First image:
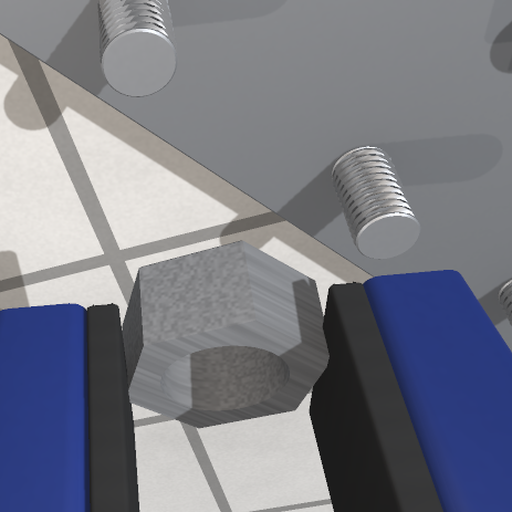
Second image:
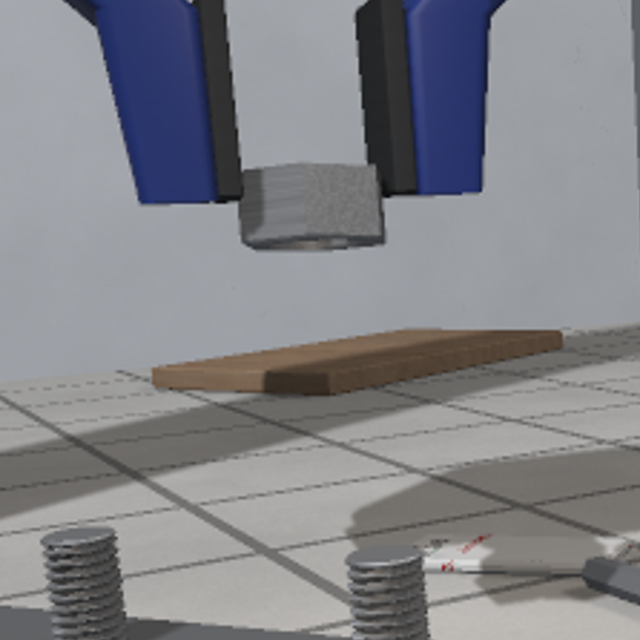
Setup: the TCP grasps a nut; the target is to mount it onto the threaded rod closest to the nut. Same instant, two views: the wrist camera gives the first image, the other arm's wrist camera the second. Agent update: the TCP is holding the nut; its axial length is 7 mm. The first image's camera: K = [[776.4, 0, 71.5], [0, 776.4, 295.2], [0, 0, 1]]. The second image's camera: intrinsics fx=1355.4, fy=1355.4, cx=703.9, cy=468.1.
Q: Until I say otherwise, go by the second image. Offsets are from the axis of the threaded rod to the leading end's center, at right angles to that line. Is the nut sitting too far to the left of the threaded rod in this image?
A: Yes
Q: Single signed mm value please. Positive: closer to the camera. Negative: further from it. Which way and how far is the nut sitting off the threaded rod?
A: -1.5
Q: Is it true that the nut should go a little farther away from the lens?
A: No
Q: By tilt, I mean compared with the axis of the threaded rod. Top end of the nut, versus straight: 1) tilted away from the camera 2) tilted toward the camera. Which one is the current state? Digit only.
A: 1
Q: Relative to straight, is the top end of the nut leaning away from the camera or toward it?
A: It leans 7 degrees away from the camera.
